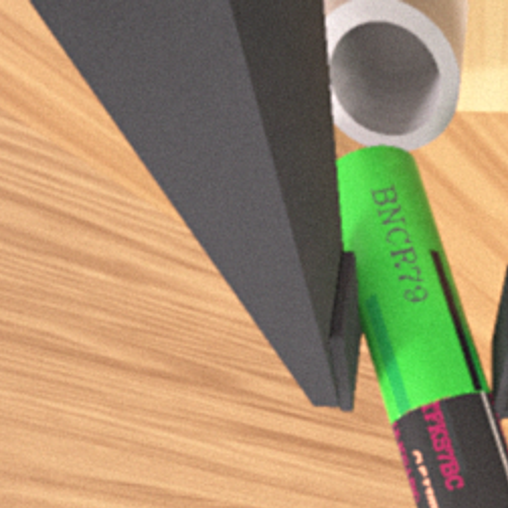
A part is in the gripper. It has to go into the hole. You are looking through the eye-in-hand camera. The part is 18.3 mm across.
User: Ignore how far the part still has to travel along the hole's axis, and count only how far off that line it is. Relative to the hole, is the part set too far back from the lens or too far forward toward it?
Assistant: Too far back from the lens, 9.7 mm.

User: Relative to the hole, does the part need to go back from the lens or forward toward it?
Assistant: Forward toward the lens, 9.7 mm.

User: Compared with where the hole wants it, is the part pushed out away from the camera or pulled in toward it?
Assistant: Pushed out

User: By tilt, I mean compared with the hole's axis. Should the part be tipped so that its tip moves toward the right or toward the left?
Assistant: Its tip should move toward the right.

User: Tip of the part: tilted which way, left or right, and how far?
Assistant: 26° to the left

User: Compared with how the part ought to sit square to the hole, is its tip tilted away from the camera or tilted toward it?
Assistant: Toward it
